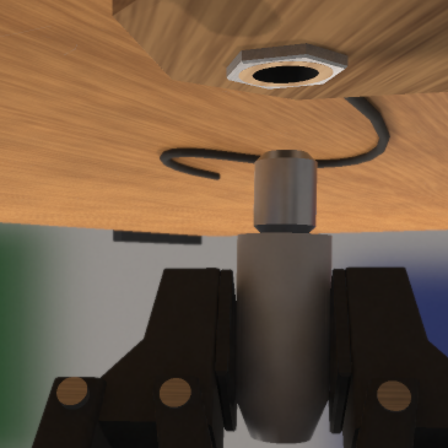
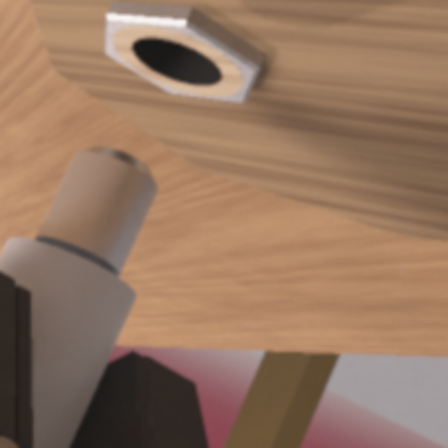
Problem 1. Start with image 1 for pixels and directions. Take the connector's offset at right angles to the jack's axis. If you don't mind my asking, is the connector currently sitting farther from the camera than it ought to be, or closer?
farther
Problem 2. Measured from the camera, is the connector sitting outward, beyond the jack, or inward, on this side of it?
Outward
